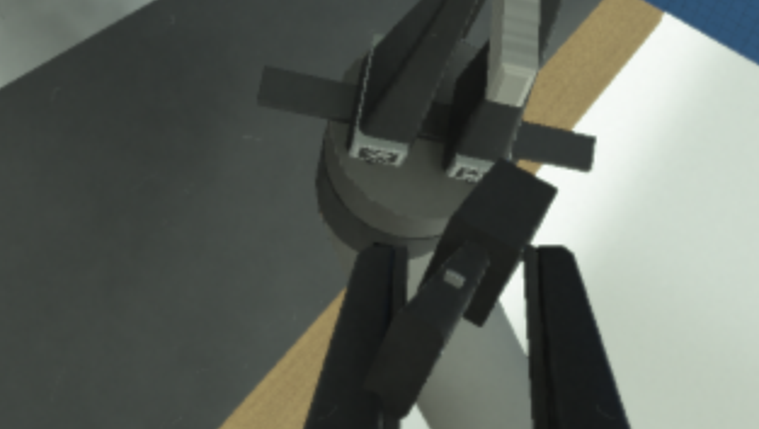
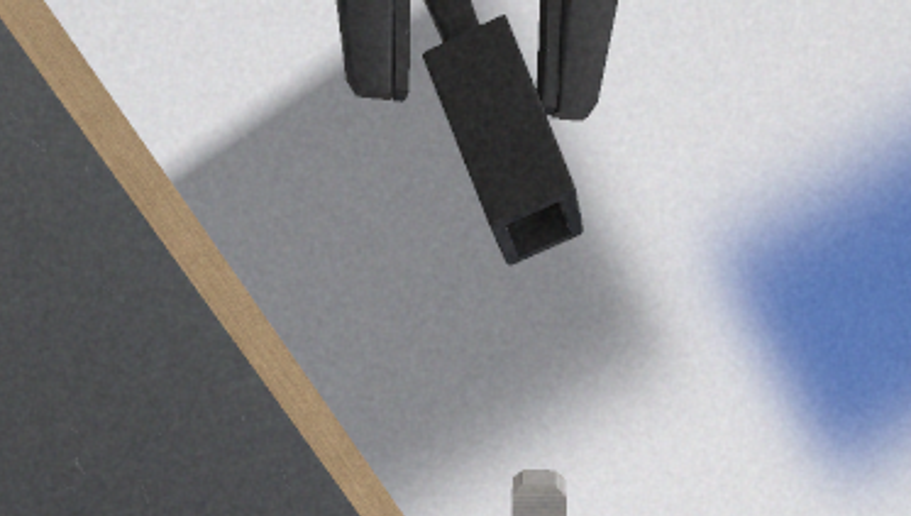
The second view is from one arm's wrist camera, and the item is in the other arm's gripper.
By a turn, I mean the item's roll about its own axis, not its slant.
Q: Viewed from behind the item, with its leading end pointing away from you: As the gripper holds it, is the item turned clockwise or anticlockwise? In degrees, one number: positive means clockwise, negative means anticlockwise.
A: 23
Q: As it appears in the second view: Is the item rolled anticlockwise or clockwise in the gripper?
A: anticlockwise
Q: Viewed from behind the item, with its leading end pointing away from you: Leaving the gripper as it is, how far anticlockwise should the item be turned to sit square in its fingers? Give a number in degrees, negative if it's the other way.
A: 23
